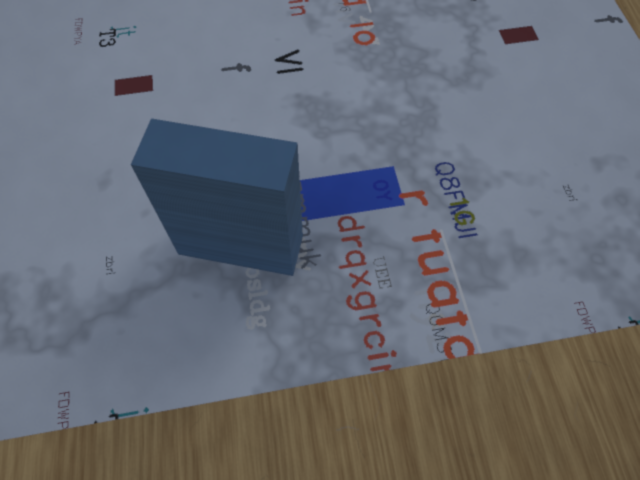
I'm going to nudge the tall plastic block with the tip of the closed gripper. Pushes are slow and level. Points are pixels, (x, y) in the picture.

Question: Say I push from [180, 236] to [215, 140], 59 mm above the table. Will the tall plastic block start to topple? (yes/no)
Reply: yes
